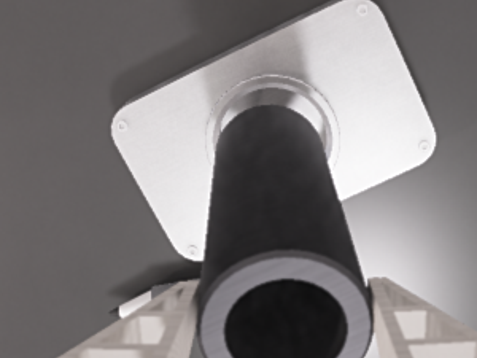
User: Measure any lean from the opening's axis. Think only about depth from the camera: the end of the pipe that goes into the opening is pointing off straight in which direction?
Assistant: Toward the camera
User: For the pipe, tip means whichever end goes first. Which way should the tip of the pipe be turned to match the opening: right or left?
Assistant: Right
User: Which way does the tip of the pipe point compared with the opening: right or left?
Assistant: Left
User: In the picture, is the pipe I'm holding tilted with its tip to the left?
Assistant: Yes
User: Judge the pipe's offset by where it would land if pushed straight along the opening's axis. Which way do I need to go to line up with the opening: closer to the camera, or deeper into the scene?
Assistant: Deeper into the scene.
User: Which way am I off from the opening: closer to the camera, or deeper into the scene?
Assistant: Closer to the camera.
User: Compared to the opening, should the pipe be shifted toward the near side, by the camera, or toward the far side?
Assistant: Toward the far side, 1 mm.
